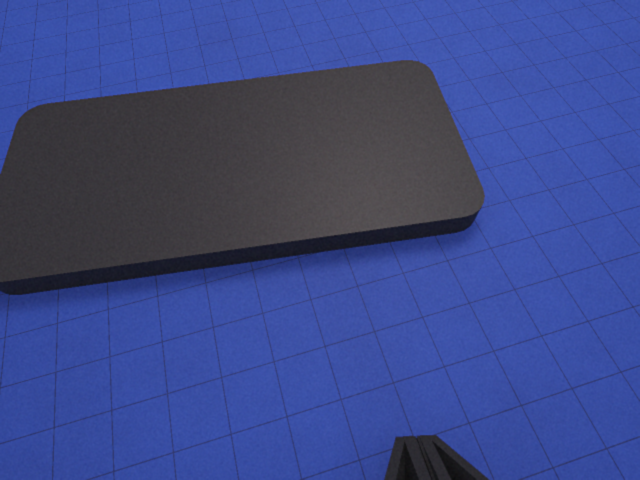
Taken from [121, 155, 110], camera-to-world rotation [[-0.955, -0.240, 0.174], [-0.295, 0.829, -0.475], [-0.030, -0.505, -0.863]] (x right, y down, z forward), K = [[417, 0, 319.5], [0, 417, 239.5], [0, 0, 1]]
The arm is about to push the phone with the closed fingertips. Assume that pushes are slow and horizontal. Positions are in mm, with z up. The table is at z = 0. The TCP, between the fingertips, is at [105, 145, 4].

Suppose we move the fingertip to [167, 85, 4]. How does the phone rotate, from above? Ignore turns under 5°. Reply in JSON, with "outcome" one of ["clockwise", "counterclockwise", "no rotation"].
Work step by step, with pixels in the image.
The push goes from [416, 458] to [257, 191].
In the image, it goes mostly up.
The center of mass is at [235, 162].
The push's line passes through the center of mass.
Pushing up, through the center of mass, slides it with almost no turn.
Answer: {"outcome": "no rotation"}

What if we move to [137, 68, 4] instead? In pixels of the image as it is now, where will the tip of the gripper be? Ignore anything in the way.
[362, 169]
